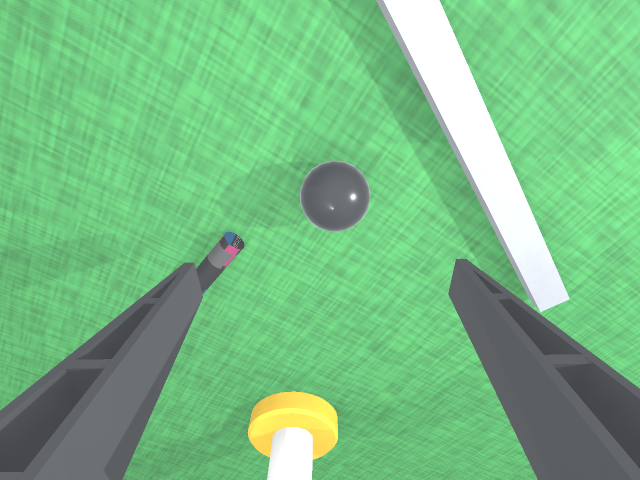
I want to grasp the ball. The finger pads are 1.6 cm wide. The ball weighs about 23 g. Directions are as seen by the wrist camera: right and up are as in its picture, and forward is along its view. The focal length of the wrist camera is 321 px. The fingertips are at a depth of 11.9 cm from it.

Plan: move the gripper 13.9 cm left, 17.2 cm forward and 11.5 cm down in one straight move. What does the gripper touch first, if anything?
Nothing

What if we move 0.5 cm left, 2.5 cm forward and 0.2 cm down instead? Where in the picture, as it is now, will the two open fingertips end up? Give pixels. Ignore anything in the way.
(208, 276) and (417, 274)

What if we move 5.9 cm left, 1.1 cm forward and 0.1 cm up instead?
(65, 275) and (295, 272)

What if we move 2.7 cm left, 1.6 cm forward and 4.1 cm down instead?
(148, 371) and (370, 369)

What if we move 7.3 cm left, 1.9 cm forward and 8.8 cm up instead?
(46, 70) and (263, 66)
